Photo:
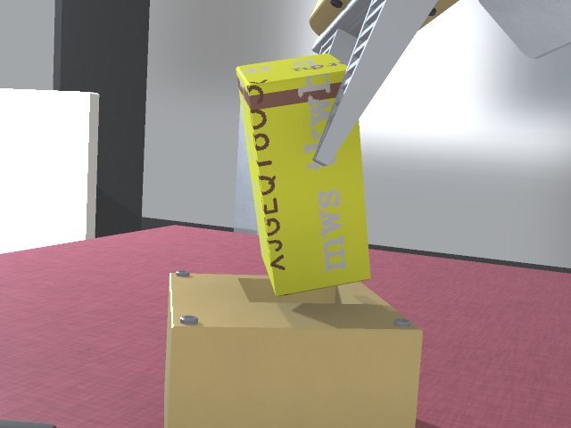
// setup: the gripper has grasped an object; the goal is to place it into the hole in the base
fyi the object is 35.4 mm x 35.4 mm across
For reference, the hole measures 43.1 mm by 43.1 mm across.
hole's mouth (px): [296, 290]
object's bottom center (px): [313, 268]
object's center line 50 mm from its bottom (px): [300, 144]
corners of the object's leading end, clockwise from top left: [264, 257], [345, 243], [368, 279], [277, 296]
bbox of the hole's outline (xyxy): [237, 278, 363, 304]
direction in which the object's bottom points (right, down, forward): [0.11, 0.92, 0.38]
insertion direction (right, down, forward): [-0.06, 0.99, 0.11]

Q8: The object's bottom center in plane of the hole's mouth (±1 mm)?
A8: no
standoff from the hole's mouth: 11.1 mm
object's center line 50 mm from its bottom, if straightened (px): [322, 138]
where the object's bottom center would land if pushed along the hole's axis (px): [311, 296]

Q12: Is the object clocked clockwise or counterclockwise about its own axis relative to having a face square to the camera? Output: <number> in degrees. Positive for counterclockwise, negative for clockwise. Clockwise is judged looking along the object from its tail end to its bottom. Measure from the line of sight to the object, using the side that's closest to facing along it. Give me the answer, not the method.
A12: 9

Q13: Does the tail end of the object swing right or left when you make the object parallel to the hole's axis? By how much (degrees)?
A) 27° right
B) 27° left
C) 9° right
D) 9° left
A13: C

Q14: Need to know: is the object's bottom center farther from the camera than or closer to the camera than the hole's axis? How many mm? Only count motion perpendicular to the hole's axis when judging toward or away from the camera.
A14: closer, 9.2 mm

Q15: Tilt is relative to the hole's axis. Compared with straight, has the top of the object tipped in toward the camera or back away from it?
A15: It has tipped 17 degrees in toward the camera.

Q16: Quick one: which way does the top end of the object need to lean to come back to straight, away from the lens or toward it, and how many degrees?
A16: Away from the lens, 17°
